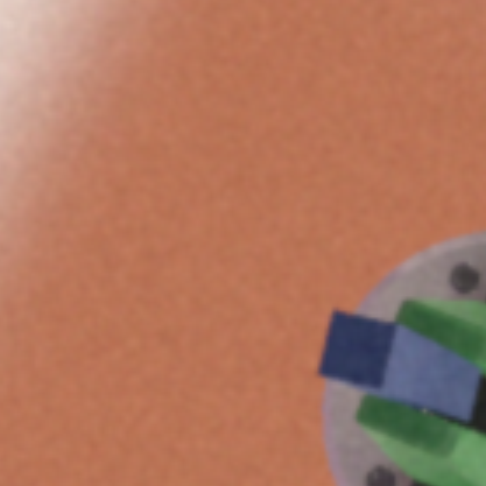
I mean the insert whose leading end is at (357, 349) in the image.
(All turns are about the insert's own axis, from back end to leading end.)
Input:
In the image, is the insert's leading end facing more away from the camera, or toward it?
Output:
toward
